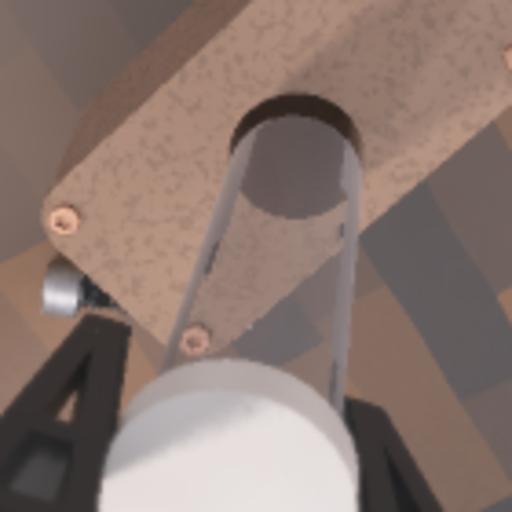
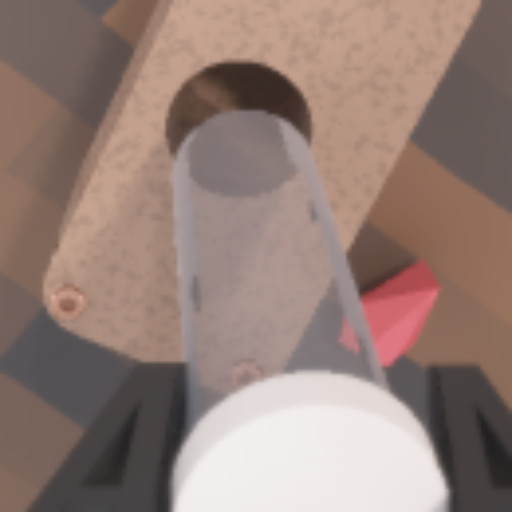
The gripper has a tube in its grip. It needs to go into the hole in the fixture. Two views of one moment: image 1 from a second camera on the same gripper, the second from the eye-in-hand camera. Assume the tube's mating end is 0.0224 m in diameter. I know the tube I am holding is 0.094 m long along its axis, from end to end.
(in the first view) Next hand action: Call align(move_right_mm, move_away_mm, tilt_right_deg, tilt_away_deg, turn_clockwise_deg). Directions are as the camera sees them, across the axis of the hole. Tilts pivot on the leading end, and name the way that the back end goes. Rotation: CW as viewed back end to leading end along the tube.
align(0.2, 2.2, 5, 1, 0)
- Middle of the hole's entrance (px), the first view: [296, 157]
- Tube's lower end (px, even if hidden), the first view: [295, 177]
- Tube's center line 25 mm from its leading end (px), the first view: [282, 237]
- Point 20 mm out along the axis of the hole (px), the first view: [297, 201]
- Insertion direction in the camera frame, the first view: [0.03, -0.35, 0.94]
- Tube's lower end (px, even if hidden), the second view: [244, 175]
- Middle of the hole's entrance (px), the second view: [239, 130]
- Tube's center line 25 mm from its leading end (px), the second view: [256, 240]
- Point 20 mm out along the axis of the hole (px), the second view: [236, 176]
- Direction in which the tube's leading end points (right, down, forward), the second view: [-0.12, -0.33, 0.94]
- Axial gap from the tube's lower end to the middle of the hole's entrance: 14.8 mm
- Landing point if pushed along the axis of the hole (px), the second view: [245, 141]
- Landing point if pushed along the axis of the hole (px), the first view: [294, 145]
